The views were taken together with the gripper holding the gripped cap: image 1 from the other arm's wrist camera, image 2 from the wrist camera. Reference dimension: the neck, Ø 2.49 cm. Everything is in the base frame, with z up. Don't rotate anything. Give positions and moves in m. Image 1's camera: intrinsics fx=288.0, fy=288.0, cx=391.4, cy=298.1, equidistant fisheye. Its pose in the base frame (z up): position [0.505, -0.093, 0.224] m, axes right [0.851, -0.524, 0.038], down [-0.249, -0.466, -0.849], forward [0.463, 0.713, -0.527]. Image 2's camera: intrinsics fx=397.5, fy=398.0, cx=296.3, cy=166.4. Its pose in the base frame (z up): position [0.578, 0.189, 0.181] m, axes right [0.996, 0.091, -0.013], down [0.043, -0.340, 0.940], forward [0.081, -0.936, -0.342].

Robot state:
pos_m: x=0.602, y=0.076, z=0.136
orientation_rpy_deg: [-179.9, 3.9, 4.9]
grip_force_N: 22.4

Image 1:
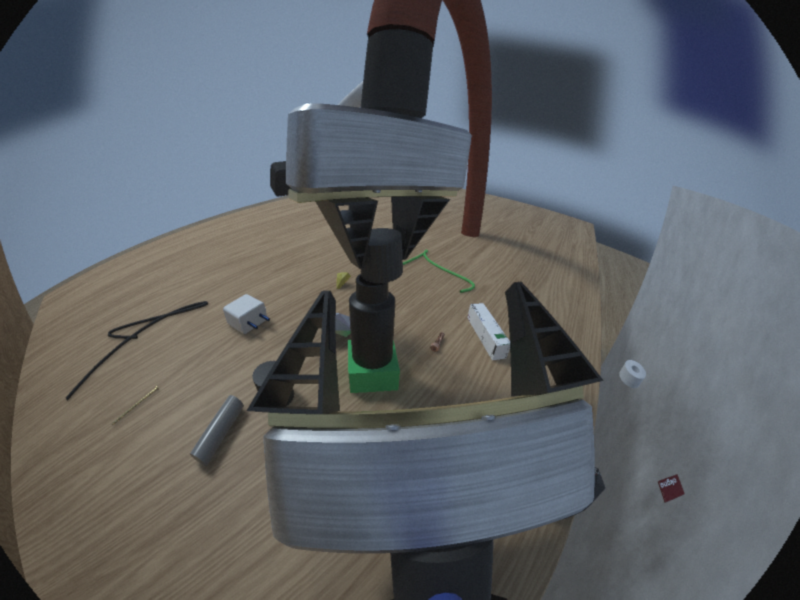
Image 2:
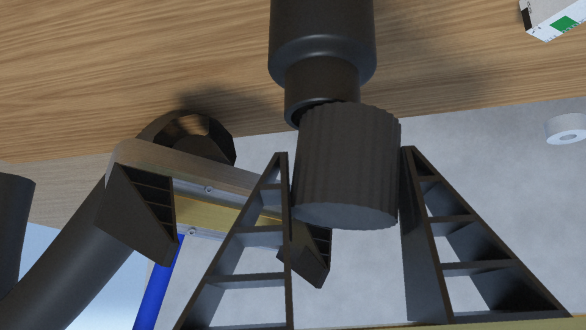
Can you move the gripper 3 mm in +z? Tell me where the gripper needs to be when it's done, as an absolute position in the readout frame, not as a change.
x=0.602, y=0.076, z=0.139
